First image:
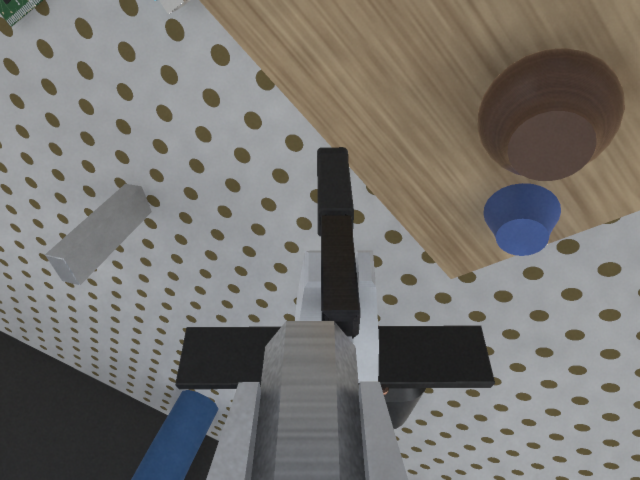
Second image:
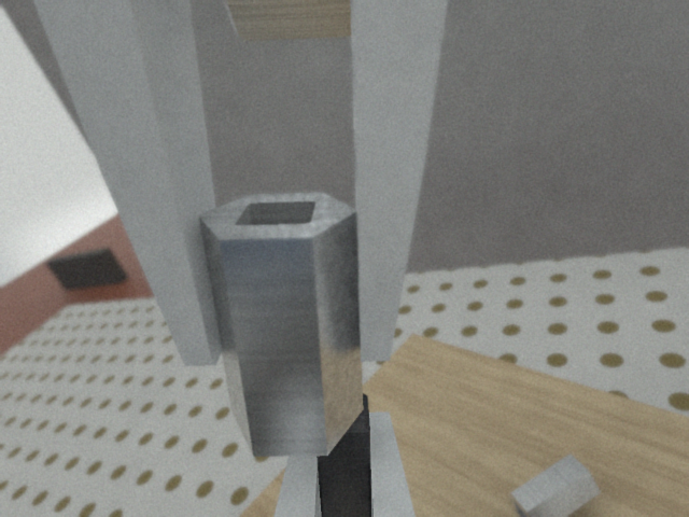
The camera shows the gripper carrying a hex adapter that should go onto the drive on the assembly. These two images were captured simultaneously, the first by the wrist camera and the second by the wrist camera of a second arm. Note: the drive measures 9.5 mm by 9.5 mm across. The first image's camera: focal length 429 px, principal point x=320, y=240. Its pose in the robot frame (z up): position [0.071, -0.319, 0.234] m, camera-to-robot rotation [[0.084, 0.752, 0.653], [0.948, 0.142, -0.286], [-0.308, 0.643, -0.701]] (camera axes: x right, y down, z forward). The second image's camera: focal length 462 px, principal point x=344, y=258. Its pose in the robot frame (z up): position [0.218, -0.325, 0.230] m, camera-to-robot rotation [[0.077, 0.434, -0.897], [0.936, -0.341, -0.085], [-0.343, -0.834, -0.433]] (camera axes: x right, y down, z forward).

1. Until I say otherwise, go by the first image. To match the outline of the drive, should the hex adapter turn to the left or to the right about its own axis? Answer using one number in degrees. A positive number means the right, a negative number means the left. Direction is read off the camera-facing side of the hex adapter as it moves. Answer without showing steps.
-1
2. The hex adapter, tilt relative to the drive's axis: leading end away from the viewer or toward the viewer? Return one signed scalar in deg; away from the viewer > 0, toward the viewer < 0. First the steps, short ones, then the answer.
If it were straight, the hex adapter would be seen about 53° from end-on
It's seen about 53° from end-on
Its tail end leans 53 - 53 = 0°
So: 0
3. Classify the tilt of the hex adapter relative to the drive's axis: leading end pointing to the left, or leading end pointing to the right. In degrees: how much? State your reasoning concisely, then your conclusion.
Leading end at x=310, y=345
30 mm back along its center line: x=308, y=474
If it were straight, that would be at x=308, y=474
The difference has a component of 0.0 px to the right
At about 5.23 px/mm, that's 0.0 / 5.23 = 0.0 mm
Its tail end leans asin(0.0 / 30) = 0° that way
So: 0°
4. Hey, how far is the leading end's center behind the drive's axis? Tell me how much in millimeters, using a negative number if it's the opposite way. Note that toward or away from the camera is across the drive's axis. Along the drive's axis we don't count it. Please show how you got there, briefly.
The first image: leading end at x=310, y=345, drive at x=340, y=329
The second image: leading end at x=297, y=412, drive at x=342, y=404
Let g be the gap along the axis, d the offset away from the first image's camera, and s the offset to the right in the first image
s ≈ -7.5 mm
In the first image it looks 3.7 mm out along the axis: 0.77 g + 0.63 d + 0.03 s = 3.7
In the second image it looks -0.8 mm out along the axis: 0.75 g - 0.66 d - 0.02 s = -0.8
Solving: g = 2.0 mm, d = 3.7 mm
So: 3.7
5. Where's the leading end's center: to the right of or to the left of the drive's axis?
Left
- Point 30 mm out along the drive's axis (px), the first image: x=347, y=454
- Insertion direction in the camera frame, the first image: [0.00, -0.63, 0.78]
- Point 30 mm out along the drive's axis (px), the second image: x=334, y=248
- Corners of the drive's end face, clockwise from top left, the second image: x=321, y=390, x=363, y=389, x=364, y=420, x=319, y=421
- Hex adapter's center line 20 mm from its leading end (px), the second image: x=287, y=308
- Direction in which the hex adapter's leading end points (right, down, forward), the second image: [0.03, 0.91, 0.41]
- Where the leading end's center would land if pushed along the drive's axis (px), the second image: x=298, y=421
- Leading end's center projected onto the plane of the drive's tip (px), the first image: x=310, y=339
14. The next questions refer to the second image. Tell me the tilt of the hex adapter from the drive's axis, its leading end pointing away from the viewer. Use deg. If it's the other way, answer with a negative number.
0
